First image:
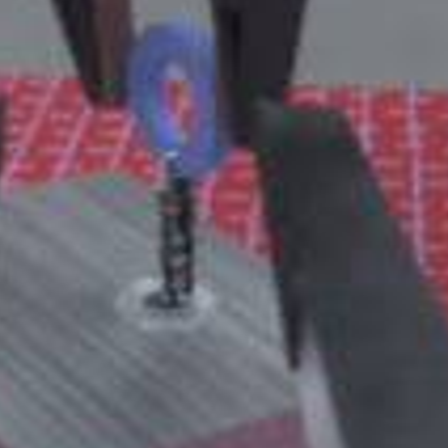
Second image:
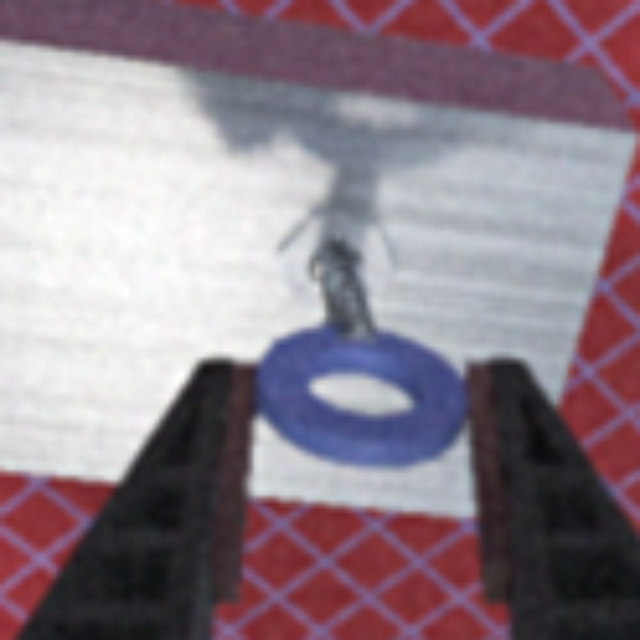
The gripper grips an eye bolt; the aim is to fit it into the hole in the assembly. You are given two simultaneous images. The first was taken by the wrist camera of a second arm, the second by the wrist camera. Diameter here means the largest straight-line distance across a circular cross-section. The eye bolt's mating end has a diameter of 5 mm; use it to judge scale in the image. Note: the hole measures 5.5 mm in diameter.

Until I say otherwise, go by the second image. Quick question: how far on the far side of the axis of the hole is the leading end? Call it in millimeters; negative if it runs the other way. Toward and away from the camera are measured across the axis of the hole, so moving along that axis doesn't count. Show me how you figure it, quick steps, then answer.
The second image: leading end at (337, 255), hole at (336, 267)
The first image: leading end at (175, 293), hole at (165, 298)
Let g be the gap along the axis, d the offset away from the second image's camera, and s the offset to the right in the second image
s ≈ 0.2 mm
In the second image it looks -1.2 mm out along the axis: 0.49 g + 0.87 d = -1.2
In the first image it looks 0.6 mm out along the axis: 0.9 g - 0.33 d - 0.29 s = 0.6
Solving: g = 0.2 mm, d = -1.5 mm
So: -1.5
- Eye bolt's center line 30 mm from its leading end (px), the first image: (179, 68)
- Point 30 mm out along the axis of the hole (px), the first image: (166, 71)
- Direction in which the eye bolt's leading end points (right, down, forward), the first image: [-0.01, 0.93, 0.36]
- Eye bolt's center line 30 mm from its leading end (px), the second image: (365, 419)
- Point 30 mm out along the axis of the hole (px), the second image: (356, 432)
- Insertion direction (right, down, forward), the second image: [-0.07, -0.49, 0.87]
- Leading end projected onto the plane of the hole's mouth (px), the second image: (337, 254)
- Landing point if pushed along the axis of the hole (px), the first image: (175, 295)
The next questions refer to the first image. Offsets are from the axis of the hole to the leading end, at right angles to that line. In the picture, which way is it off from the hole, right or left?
right
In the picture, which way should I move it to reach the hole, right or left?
left
